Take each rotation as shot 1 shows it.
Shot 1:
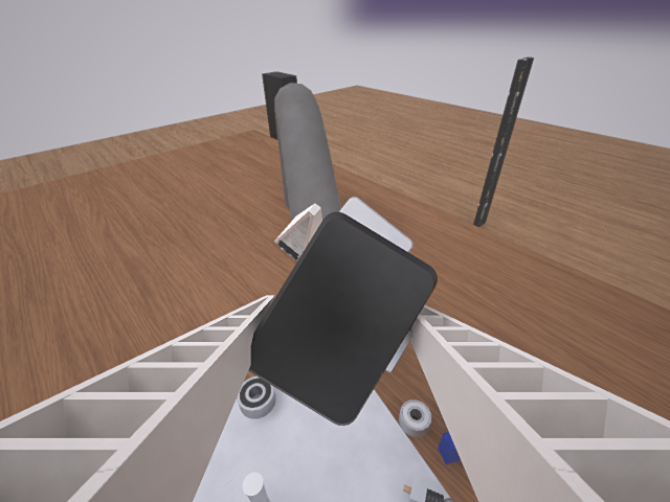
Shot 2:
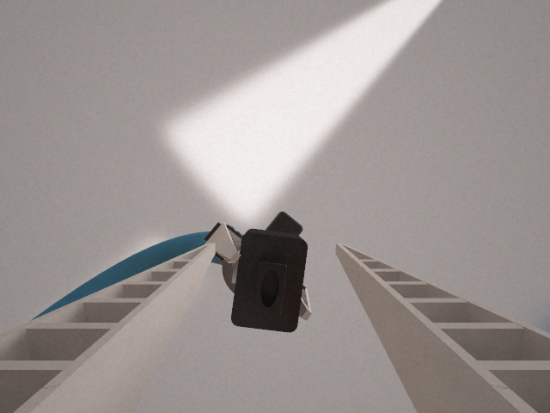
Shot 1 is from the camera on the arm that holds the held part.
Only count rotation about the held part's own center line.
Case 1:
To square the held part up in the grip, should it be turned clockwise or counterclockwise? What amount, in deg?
31° counterclockwise
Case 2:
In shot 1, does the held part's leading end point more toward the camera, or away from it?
Away
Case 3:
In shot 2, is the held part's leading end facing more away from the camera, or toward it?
Toward
